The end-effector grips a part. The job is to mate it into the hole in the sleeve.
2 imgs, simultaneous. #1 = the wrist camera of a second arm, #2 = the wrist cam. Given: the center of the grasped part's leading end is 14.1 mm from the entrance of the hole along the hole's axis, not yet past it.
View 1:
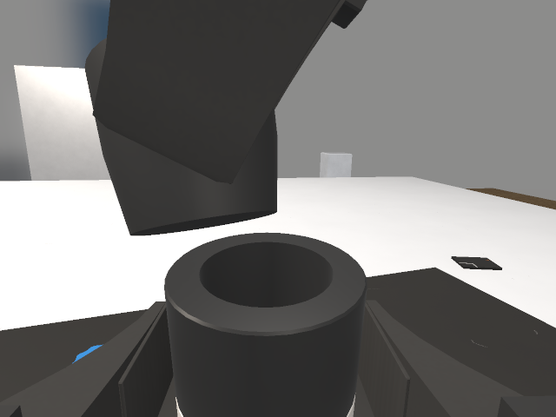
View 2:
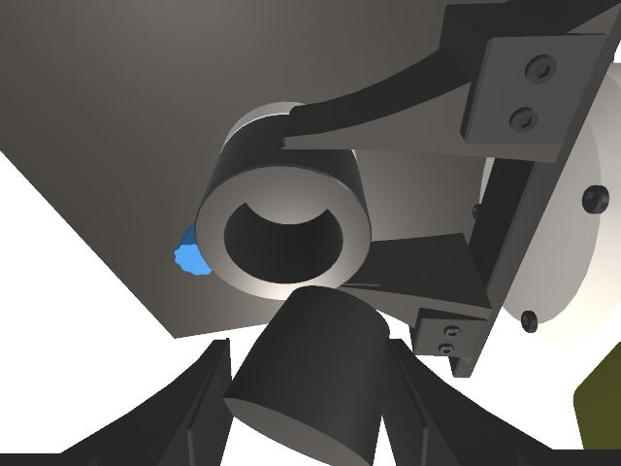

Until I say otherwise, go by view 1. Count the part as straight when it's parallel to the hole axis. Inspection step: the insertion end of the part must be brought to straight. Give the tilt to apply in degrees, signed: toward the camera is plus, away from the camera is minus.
-23°
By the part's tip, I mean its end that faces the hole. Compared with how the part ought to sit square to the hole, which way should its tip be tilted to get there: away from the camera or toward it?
Away from the camera
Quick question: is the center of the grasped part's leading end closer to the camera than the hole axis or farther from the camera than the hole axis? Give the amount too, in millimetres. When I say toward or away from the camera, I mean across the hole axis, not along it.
Closer, 10.6 mm
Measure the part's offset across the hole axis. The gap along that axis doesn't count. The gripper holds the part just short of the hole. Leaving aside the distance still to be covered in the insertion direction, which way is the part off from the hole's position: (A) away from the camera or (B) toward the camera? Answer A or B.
B
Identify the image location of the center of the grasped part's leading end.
(207, 223)
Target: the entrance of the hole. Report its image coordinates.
(266, 268)
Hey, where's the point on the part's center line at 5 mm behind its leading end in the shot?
(202, 193)
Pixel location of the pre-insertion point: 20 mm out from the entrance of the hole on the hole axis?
(266, 173)
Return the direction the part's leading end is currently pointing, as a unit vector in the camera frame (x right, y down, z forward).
[0.17, 0.98, -0.08]
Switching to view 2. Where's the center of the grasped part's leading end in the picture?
(337, 317)
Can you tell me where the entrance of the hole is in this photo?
(283, 243)
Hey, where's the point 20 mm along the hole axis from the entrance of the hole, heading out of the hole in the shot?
(278, 313)
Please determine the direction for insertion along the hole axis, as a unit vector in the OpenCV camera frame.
[-0.01, -0.63, 0.77]
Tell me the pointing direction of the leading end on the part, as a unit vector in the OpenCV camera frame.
[0.37, -0.72, 0.59]
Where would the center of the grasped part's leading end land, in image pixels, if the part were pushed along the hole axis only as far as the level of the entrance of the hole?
(333, 270)
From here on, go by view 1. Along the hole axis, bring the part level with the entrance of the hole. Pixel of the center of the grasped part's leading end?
(211, 300)
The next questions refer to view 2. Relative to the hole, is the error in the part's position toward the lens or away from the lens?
Away from the lens
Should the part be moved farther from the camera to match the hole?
No
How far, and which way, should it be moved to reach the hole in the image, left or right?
11.8 mm left
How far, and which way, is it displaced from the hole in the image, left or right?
11.8 mm right
